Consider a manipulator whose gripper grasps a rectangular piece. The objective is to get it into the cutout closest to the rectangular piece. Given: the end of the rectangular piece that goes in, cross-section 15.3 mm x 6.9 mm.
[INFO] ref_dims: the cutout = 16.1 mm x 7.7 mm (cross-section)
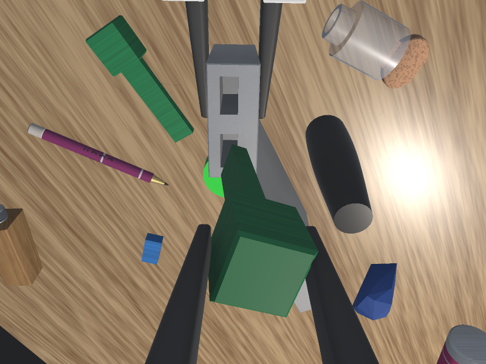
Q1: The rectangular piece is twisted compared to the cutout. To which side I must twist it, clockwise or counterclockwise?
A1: Counterclockwise

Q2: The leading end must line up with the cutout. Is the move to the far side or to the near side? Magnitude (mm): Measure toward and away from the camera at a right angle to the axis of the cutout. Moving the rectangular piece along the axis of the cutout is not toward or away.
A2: near side, 4.0 mm

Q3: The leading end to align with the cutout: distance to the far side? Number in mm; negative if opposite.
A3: -4.0

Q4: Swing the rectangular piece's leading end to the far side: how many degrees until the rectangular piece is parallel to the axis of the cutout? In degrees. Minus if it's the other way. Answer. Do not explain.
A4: -3.8

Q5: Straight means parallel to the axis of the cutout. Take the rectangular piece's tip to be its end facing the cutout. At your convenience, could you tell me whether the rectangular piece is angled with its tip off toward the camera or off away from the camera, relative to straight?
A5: Away

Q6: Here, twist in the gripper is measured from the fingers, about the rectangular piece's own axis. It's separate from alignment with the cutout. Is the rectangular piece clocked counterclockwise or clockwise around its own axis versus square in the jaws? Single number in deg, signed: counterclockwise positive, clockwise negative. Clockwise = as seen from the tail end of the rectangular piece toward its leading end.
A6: -18.6

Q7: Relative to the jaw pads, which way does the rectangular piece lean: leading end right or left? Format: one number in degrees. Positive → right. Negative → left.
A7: -6.6

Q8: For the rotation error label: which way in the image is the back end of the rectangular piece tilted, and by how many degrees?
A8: Right, 5.4°

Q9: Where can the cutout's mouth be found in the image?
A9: [228, 151]

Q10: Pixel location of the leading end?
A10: [233, 161]

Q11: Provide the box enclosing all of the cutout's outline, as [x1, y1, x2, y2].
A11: [220, 133, 237, 167]

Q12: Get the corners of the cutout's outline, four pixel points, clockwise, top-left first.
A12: [220, 133], [237, 134], [237, 167], [220, 167]

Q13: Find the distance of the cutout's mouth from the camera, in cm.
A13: 18.1 cm

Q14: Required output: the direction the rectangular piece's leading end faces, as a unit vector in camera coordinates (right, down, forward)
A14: [-0.11, -0.39, 0.92]

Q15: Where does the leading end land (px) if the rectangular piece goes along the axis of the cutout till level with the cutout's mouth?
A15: [233, 159]

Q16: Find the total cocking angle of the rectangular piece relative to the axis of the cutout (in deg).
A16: 6.6°
